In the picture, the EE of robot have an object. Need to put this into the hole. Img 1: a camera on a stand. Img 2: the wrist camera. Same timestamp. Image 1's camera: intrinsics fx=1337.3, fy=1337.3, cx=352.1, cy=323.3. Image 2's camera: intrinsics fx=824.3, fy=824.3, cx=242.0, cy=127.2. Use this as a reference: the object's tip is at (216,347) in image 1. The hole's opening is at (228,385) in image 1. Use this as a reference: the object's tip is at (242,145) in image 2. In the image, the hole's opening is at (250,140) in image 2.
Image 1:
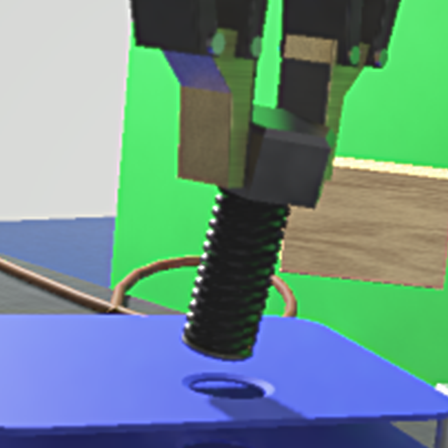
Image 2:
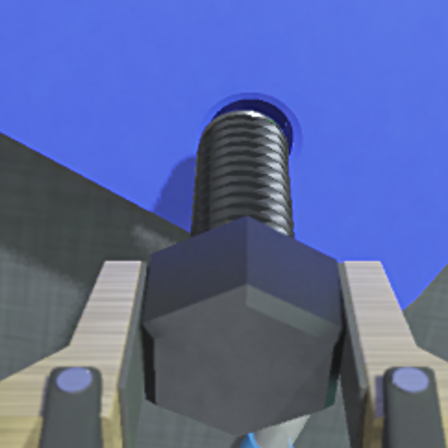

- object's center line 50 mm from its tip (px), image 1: (263,163)
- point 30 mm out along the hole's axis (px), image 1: (239,272)
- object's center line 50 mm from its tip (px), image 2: (242,318)
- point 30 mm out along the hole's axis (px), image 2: (251,206)
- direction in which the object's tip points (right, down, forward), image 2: [0.00, -0.57, 0.82]
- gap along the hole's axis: 9.7 mm
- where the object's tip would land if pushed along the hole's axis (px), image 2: (242,126)
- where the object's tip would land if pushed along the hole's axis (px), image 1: (213,383)

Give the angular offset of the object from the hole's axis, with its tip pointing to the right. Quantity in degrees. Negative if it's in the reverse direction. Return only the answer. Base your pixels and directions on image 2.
0

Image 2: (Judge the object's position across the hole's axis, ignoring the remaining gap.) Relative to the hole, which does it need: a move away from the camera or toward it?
away

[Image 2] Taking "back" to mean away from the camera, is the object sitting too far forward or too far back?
too far forward

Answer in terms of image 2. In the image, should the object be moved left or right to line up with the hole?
Right

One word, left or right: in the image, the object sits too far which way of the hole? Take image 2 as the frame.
left

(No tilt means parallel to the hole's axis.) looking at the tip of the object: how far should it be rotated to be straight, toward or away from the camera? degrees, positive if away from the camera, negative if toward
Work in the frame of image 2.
+10°

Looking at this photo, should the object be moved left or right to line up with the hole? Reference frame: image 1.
It should be moved right.

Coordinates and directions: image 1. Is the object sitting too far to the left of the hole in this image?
Yes
